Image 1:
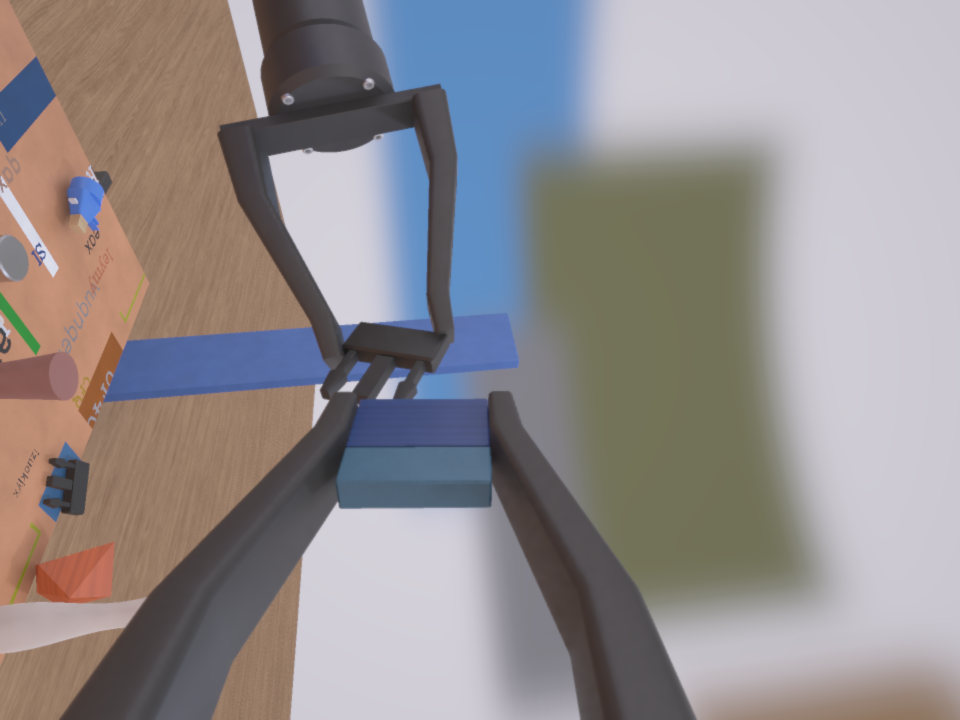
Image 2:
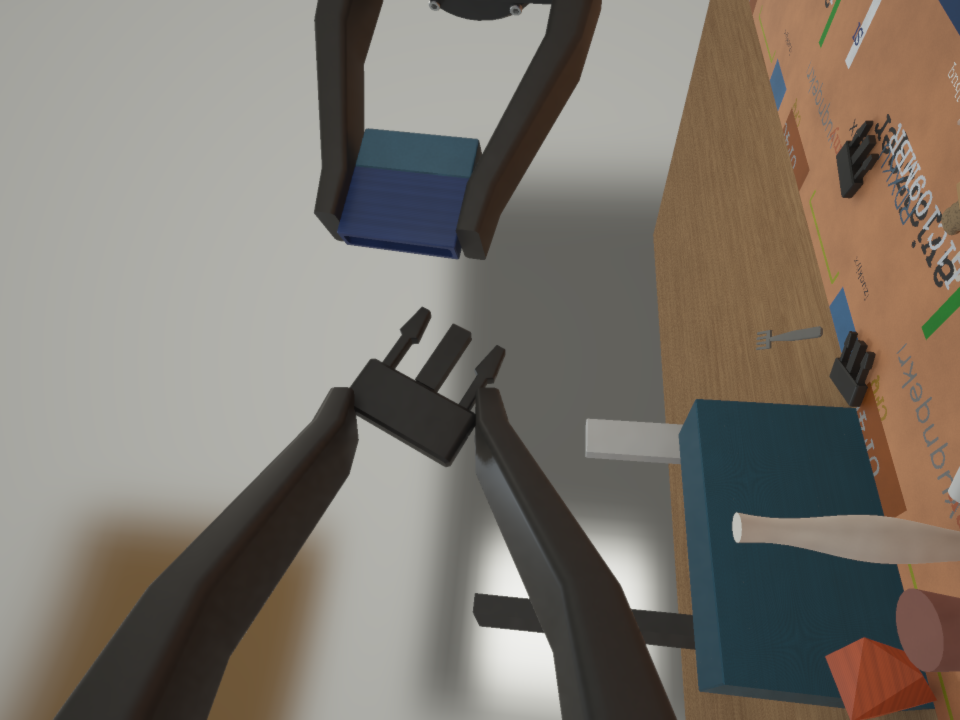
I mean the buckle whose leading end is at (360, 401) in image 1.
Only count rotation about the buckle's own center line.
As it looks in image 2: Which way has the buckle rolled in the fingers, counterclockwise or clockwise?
counterclockwise

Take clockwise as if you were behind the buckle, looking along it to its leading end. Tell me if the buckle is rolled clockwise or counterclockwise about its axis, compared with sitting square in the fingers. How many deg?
3.5° counterclockwise

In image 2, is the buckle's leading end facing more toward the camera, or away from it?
away

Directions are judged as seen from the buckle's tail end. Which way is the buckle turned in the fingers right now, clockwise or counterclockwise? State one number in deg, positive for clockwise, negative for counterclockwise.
-3.5
